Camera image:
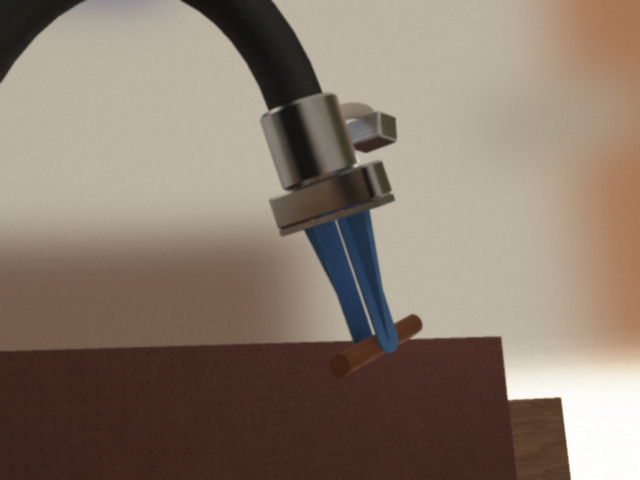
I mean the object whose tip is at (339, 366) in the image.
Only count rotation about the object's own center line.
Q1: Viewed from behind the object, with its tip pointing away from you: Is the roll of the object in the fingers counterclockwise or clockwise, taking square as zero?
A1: clockwise
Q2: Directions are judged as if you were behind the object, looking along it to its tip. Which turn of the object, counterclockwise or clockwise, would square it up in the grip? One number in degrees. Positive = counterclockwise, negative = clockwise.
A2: +22
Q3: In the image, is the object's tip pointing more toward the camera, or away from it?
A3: toward
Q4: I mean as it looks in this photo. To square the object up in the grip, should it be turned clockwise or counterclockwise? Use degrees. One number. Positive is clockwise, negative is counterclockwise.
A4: +22
